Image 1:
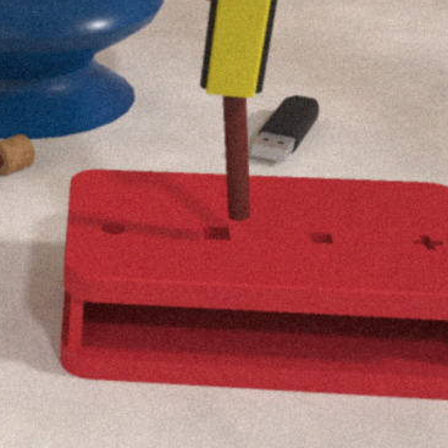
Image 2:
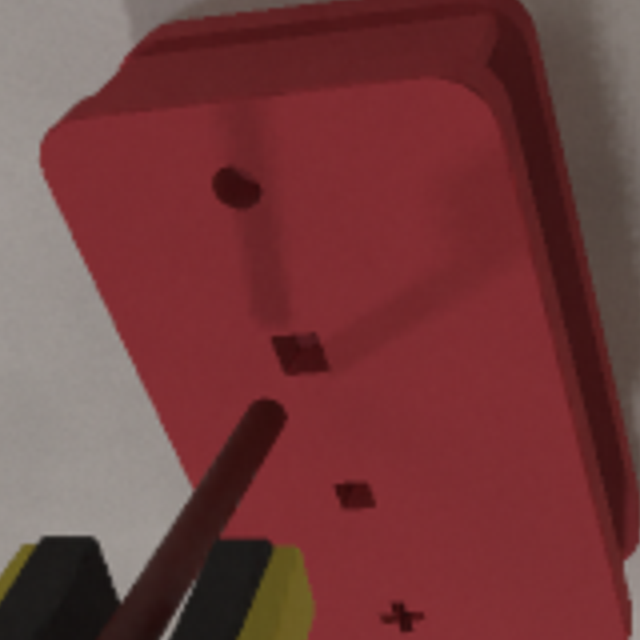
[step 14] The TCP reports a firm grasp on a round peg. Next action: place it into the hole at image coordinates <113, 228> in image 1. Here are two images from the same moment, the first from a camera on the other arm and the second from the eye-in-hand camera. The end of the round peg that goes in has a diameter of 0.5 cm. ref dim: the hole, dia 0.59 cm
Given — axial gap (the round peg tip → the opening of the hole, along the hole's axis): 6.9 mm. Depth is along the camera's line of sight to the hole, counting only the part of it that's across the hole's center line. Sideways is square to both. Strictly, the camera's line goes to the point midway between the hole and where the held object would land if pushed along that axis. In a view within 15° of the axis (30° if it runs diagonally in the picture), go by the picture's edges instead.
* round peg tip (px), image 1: (239, 216)
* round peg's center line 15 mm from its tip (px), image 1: (236, 156)
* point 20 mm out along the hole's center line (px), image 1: (118, 153)
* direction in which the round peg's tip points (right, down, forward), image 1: [0.16, 0.86, 0.49]
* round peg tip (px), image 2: (267, 415)
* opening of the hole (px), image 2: (236, 188)
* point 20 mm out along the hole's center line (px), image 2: (172, 281)
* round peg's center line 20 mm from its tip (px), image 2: (212, 504)
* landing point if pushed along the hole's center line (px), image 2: (283, 382)
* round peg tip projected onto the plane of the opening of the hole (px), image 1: (235, 241)
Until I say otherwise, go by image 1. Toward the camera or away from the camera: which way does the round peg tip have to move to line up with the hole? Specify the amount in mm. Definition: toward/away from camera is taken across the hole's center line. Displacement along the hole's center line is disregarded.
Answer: 0.4 mm away
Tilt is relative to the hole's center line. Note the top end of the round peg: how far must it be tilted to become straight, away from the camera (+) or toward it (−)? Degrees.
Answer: -3°
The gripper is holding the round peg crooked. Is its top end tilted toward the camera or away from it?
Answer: away
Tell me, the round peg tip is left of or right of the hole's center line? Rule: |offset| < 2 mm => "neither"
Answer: right
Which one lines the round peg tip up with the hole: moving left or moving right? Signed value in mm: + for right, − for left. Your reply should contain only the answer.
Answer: -29.1
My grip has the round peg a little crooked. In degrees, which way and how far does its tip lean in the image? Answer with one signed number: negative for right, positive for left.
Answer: -10°
